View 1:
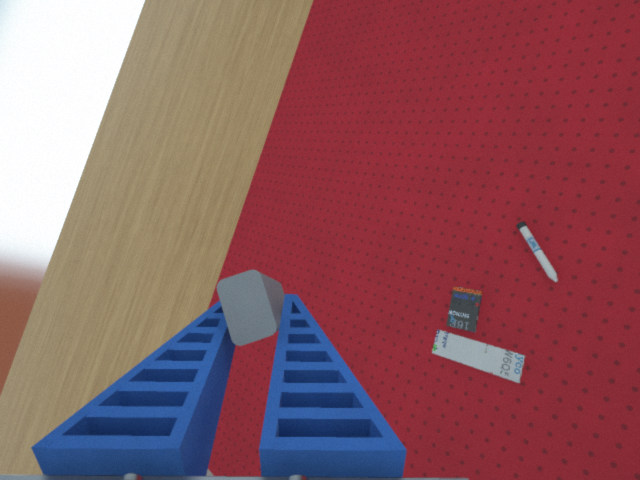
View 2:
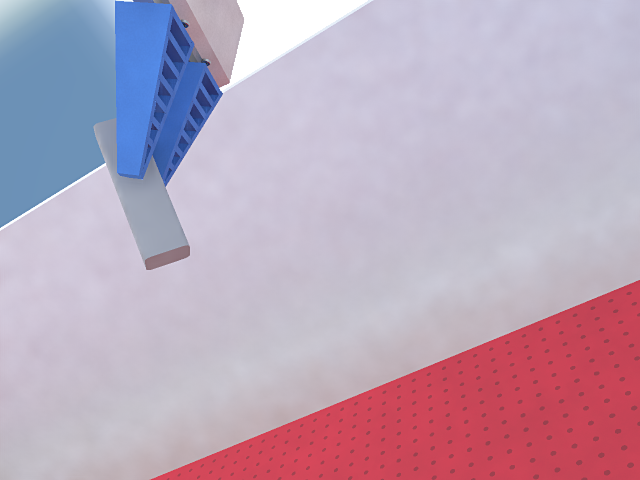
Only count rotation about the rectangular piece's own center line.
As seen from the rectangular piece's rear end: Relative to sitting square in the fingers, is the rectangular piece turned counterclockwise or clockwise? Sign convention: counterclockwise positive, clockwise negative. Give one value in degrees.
19.0
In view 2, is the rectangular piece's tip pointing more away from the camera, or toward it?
toward
